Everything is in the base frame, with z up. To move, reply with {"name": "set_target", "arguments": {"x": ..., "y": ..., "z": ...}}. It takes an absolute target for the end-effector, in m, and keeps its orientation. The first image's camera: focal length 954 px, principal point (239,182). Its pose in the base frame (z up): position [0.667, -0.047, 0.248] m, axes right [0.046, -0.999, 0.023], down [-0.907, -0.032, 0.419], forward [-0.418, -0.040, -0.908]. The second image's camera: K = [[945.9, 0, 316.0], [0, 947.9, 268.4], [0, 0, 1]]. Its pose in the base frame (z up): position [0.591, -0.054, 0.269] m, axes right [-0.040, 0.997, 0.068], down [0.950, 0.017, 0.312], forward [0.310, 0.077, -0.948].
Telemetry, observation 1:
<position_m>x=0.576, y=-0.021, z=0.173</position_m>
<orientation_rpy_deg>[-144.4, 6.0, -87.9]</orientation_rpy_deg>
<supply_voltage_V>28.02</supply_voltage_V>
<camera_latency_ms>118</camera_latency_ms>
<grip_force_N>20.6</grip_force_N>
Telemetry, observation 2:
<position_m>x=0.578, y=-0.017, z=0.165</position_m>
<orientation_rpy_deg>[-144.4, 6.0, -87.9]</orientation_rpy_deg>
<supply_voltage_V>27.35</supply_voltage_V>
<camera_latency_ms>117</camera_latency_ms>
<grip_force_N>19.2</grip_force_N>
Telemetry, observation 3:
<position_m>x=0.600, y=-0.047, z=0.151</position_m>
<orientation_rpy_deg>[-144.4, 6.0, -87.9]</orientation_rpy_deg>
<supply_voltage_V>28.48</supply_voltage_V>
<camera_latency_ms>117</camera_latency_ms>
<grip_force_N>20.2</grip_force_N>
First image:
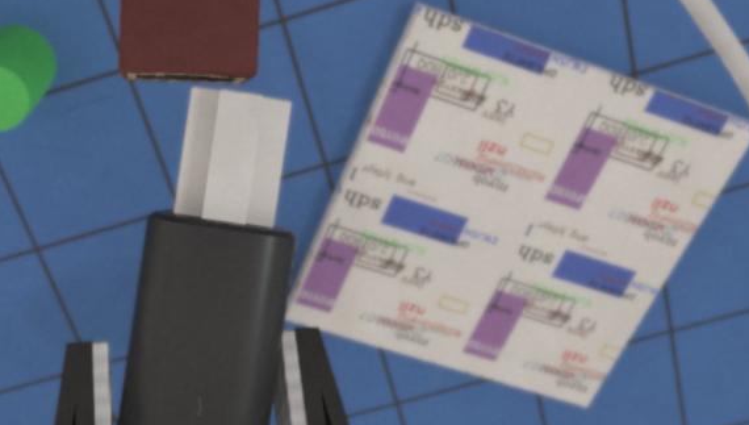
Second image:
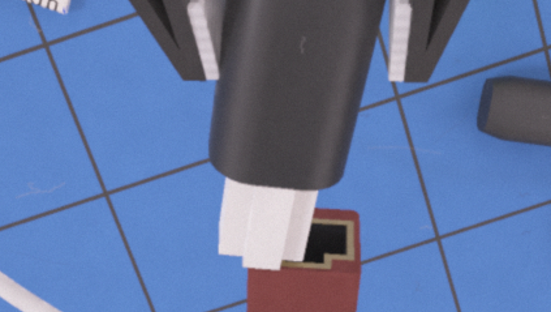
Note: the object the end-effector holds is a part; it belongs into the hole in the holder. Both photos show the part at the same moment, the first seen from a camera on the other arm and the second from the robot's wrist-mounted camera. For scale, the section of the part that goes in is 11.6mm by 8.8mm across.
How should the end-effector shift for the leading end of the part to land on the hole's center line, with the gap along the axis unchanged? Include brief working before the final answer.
Now at x=0.600, y=-0.047, z=0.151
Move by x=-0.002, y=0.007, z=-0.004
x: 0.600 - 0.002 = 0.598
y: -0.047 + 0.007 = -0.040
z: 0.151 - 0.004 = 0.147
Final answer: {"name": "set_target", "arguments": {"x": 0.598, "y": -0.040, "z": 0.147}}
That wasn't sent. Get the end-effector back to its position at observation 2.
{"name": "set_target", "arguments": {"x": 0.578, "y": -0.017, "z": 0.165}}
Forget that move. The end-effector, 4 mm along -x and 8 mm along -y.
{"name": "set_target", "arguments": {"x": 0.596, "y": -0.055, "z": 0.151}}
